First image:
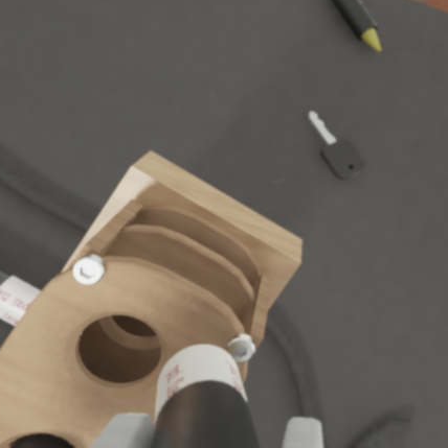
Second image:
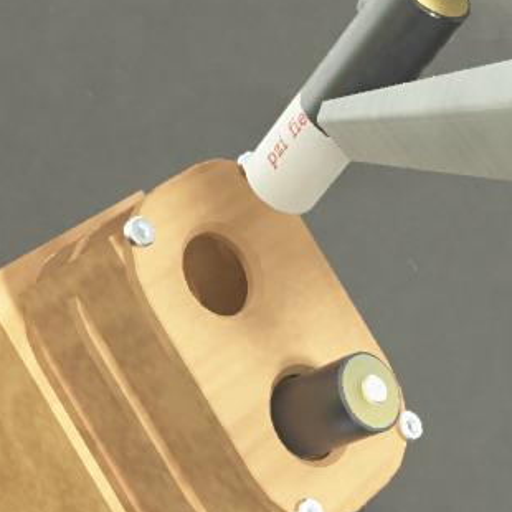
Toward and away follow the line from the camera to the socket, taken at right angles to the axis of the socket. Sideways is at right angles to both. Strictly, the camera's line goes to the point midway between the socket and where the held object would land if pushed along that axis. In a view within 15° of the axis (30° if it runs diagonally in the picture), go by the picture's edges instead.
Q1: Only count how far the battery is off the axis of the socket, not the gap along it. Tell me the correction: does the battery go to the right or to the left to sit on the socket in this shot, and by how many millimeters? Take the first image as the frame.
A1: To the left, 16.0 millimeters

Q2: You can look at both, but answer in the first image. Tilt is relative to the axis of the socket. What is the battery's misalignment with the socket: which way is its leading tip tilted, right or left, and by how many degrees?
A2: Left, 6 degrees

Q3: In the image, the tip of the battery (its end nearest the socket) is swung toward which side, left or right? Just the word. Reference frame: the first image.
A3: left

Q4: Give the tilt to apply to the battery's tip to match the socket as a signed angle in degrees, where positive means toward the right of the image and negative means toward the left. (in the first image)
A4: +6°

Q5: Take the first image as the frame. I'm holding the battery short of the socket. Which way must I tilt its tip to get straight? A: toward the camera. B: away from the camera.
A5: A

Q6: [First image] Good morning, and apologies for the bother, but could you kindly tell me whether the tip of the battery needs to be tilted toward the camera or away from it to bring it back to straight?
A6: Toward

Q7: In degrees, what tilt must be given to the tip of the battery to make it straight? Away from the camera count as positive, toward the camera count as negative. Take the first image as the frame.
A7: -16°
